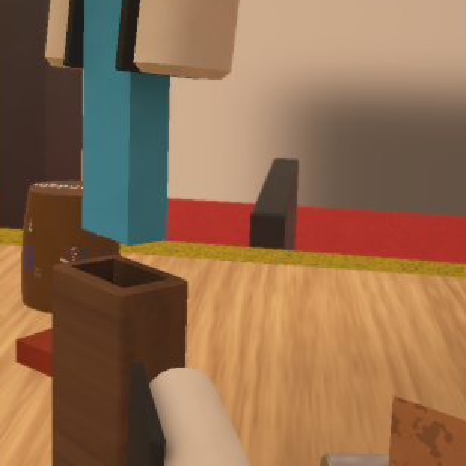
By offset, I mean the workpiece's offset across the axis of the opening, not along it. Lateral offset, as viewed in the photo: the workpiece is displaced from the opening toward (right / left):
Right

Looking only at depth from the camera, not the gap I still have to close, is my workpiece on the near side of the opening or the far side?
It's on the near side.

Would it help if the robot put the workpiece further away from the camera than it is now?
Yes

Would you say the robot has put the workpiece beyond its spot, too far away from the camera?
No
